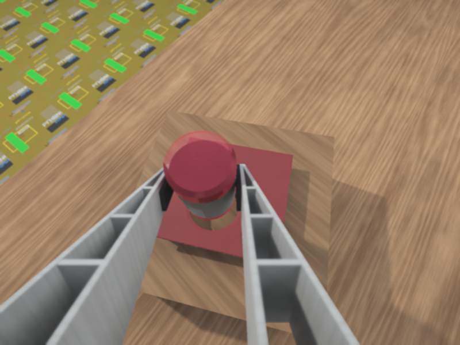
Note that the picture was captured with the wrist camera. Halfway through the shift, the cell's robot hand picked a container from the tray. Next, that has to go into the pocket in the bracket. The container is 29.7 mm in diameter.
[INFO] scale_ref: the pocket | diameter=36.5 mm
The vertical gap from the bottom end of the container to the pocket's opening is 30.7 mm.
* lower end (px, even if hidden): (209, 195)
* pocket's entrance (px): (213, 204)
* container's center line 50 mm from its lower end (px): (199, 161)
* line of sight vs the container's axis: 16.6°
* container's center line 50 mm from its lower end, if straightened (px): (195, 153)
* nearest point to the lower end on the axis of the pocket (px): (208, 188)
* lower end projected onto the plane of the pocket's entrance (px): (214, 210)
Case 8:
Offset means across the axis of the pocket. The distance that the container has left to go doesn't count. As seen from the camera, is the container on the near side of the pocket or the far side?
near
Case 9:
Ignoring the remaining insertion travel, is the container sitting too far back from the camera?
No.
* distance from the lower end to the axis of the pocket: 4.4 mm
